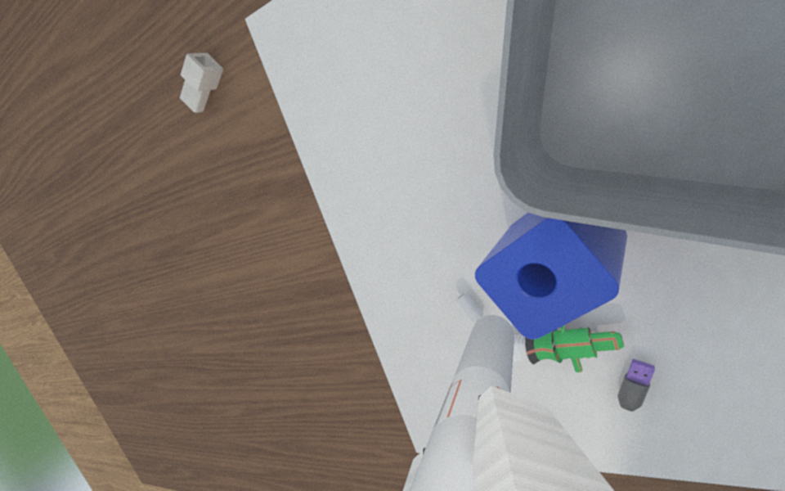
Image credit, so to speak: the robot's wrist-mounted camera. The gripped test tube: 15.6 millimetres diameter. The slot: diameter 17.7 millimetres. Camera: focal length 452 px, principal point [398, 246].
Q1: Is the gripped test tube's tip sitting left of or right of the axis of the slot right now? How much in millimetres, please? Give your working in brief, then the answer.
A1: Tip at [493, 334], slot at [536, 281]
Gap along the axis ≈ 53.5 mm
Pushed straight in, it lands at [526, 274]
Its miss has a component of 11.4 px left
Scale that way ≈ 2.23 px/mm
Offset = 11.4 / 2.23 = 5.1 mm
Answer: left, 5.1 mm
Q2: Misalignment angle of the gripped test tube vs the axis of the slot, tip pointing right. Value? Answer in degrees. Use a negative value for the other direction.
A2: -5
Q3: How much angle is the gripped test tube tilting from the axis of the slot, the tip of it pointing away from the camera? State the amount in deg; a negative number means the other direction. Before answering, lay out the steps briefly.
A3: If it were straight, the gripped test tube would be seen about 37° from end-on
It's seen about 17° from end-on
Its tail end leans 37 - 17 = 20° toward the camera, so its tip points away from the camera
Answer: +20
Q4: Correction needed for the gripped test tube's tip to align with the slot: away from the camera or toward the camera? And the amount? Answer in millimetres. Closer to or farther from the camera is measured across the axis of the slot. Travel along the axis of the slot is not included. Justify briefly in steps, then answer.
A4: Tip at [493, 334], slot at [536, 281]
Gap along the axis ≈ 53.5 mm
Pushed straight in, it lands at [526, 274]
Its miss has a component of 1.6 px toward the camera
Scale that way ≈ 1.88 px/mm
Offset = 1.6 / 1.88 = 0.9 mm
Answer: away, 0.9 mm
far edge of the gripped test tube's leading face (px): [485, 350]
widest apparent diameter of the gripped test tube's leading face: 39 px
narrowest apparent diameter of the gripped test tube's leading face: 36 px
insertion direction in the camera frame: [0.46, -0.37, 0.81]
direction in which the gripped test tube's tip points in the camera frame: [0.27, -0.10, 0.96]
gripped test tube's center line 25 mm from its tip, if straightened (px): [470, 374]
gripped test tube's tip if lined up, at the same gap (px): [504, 343]
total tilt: 21°
